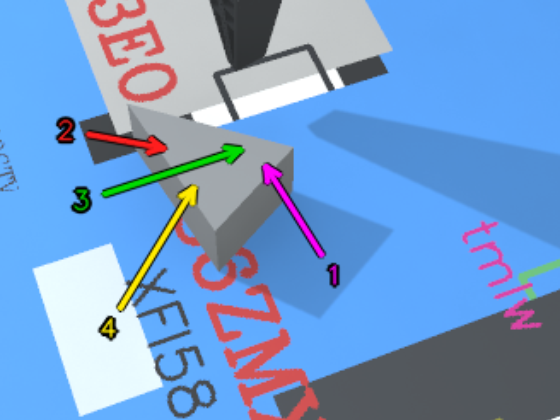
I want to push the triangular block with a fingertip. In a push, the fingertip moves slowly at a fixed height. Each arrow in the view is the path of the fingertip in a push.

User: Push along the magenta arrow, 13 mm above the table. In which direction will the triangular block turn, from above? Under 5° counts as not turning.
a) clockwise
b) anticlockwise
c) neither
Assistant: b
